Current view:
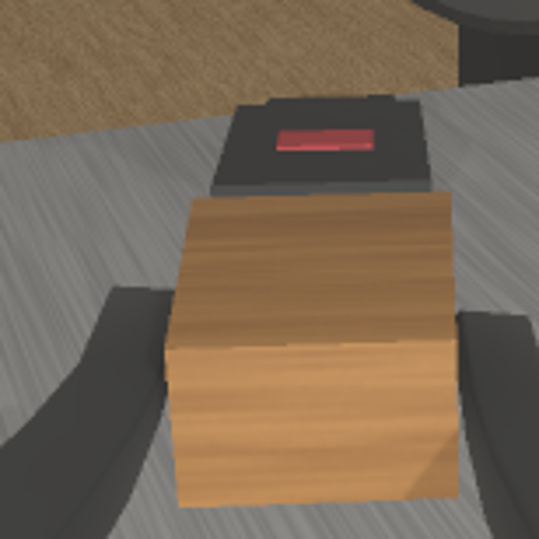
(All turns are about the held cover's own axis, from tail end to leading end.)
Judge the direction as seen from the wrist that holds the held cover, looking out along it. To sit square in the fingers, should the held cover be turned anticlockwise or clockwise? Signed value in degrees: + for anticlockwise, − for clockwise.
-6
